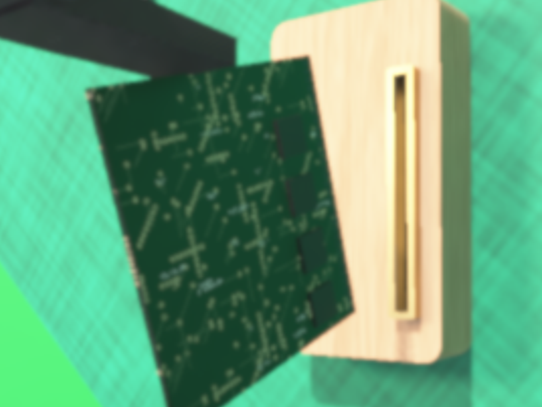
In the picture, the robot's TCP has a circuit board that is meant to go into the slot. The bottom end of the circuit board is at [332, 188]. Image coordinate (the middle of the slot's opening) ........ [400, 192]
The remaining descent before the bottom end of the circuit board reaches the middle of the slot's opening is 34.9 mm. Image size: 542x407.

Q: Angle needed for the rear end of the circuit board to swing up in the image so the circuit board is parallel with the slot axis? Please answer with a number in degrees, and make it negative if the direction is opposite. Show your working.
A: Leading end at [332, 188]
50 mm back along its center line: [201, 245]
If it were straight, that would be at [192, 169]
The difference has a component of 73.4 px down in the image
At about 4.92 px/mm, that's 73.4 / 4.92 = 14.9 mm
Its rear end leans asin(14.9 / 50) = 17° that way, so its leading end points up in the image
=> 17
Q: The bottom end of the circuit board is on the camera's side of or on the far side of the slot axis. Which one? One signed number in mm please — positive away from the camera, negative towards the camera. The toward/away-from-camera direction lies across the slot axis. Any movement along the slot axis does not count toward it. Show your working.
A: Leading end at [332, 188], slot at [400, 192]
Gap along the axis ≈ 34.9 mm
Pushed straight in, it lands at [397, 198]
Its miss has a component of 1.7 px away from the camera
Scale that way ≈ 2.93 px/mm
Offset = 1.7 / 2.93 = 0.6 mm
=> 0.6
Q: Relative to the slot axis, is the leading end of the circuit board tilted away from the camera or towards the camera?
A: away
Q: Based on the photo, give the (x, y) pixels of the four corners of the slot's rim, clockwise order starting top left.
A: [394, 75], [405, 73], [407, 311], [395, 310]
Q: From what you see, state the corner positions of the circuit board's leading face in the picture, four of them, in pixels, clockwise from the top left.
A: [306, 60], [311, 59], [355, 307], [350, 307]
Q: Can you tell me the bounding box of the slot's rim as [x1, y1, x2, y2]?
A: [394, 73, 407, 311]
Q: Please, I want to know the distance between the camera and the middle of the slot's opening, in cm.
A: 22.0 cm
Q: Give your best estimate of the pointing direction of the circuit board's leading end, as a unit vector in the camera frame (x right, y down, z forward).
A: [0.53, -0.30, 0.80]
